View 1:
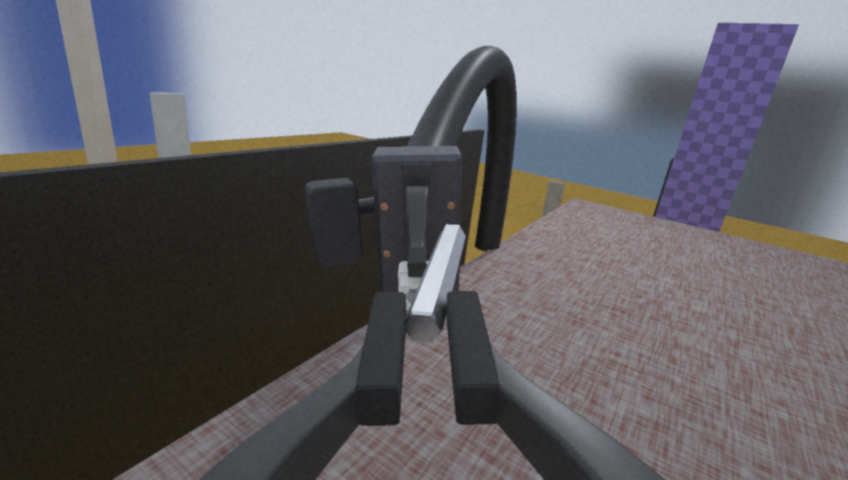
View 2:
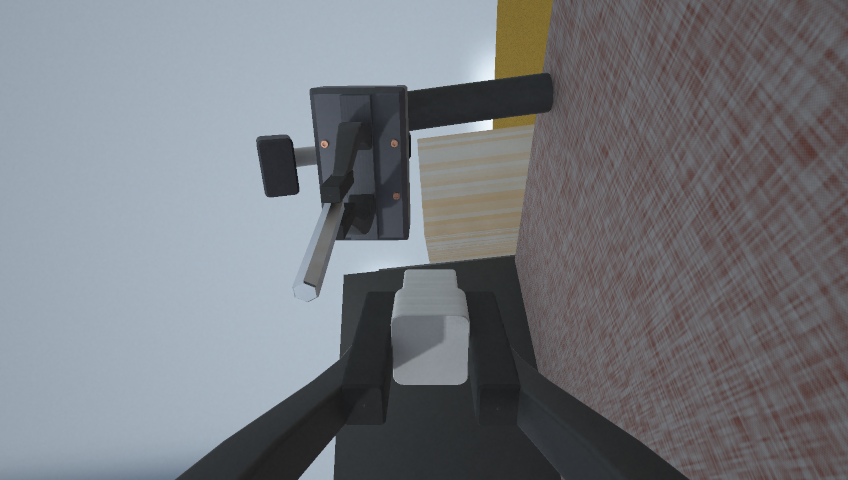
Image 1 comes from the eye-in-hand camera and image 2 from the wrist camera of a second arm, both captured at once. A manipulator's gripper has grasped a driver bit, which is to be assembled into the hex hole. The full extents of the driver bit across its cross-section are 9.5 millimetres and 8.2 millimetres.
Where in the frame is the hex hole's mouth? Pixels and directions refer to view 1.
(416, 297)

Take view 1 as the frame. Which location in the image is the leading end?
(452, 235)

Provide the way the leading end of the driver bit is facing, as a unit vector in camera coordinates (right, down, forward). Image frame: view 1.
[0.17, -0.34, 0.93]

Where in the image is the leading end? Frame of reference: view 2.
(305, 292)

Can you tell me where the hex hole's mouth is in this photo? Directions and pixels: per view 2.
(430, 294)

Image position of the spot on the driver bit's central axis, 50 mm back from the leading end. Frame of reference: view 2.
(329, 220)

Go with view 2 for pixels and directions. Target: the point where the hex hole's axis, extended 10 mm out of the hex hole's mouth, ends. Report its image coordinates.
(430, 277)

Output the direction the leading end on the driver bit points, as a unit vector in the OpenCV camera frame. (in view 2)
[0.02, 0.53, -0.85]

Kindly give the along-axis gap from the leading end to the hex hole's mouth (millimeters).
28 mm

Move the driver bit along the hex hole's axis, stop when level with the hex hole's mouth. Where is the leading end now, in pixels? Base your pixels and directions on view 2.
(277, 342)

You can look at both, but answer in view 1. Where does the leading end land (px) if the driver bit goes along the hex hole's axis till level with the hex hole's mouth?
(448, 211)

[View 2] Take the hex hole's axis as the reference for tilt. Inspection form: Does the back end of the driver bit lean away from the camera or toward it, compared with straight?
The back end leans 9° toward the camera.

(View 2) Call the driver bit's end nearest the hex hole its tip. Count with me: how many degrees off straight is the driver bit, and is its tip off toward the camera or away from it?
9 degrees, away from the camera.

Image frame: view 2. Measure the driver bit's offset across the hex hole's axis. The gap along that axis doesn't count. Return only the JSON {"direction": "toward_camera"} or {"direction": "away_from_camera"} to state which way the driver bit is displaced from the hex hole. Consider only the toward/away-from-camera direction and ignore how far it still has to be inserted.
{"direction": "away_from_camera"}

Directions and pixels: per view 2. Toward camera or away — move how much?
28 mm toward the camera.

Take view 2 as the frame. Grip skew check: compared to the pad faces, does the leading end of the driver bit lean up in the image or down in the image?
Down

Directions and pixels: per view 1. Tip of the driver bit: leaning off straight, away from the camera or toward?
Away
